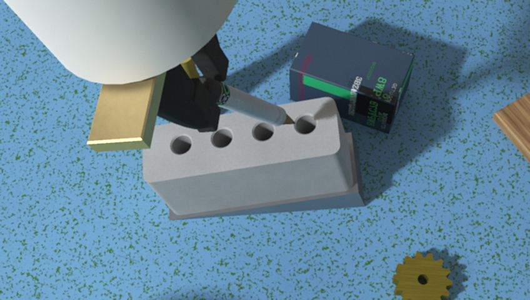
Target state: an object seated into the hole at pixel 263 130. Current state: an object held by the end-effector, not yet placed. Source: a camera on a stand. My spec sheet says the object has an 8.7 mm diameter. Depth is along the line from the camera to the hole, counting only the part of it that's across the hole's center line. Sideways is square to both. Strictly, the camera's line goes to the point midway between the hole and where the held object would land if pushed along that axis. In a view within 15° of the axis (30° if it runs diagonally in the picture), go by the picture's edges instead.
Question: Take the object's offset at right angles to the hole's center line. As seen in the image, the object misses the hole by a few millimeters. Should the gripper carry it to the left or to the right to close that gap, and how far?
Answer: To the left, 14 mm
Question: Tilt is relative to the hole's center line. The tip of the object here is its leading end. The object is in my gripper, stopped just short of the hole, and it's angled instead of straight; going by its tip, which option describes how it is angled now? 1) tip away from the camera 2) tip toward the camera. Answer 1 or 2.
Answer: 1
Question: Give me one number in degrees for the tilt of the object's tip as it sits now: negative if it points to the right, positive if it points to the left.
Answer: -17°
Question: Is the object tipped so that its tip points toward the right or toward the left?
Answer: Its tip points toward the right.
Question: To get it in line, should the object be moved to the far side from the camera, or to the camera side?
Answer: To the far side from the camera, 8 mm.
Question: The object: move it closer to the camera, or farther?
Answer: Farther
